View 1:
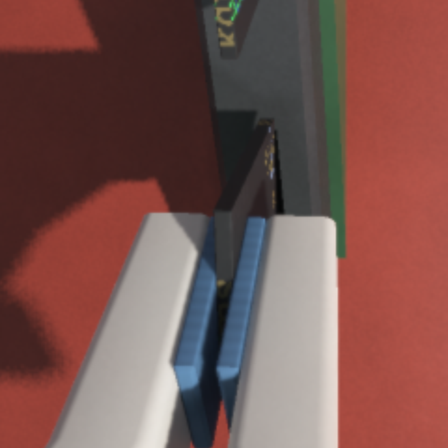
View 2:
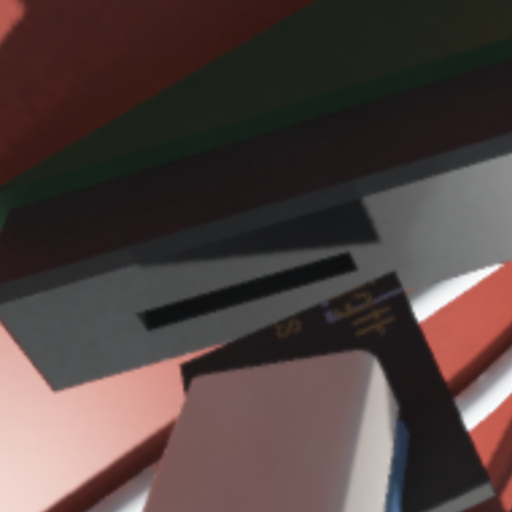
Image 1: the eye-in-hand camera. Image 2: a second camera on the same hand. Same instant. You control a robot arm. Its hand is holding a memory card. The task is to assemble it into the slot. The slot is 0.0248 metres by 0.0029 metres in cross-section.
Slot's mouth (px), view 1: [273, 192]
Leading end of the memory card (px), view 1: [268, 191]
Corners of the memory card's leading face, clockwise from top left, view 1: [260, 118], [274, 118], [276, 261], [263, 260]
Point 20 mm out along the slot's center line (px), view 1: [255, 279]
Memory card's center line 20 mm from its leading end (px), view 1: [244, 254]
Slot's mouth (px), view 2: [247, 291]
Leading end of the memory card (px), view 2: [291, 322]
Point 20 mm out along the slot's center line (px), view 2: [229, 429]
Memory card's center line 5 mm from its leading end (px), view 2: [300, 351]
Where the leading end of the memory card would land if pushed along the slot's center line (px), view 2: [295, 281]
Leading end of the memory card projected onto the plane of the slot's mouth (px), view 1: [274, 165]
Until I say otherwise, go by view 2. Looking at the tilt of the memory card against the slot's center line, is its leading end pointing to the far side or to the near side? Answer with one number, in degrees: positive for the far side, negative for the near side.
+7
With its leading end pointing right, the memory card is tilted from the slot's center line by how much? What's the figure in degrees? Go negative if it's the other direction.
-13
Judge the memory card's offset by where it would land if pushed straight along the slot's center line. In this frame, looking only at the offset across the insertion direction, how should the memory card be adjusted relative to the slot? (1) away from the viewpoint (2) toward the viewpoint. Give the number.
1
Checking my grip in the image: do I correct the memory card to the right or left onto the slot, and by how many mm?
Left, 5 mm
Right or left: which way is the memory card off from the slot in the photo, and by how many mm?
Right, 5 mm
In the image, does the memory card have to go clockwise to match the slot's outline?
No.
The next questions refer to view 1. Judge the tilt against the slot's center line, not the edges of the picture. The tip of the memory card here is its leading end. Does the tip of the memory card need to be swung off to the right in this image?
No.
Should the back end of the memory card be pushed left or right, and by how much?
Right, 4°
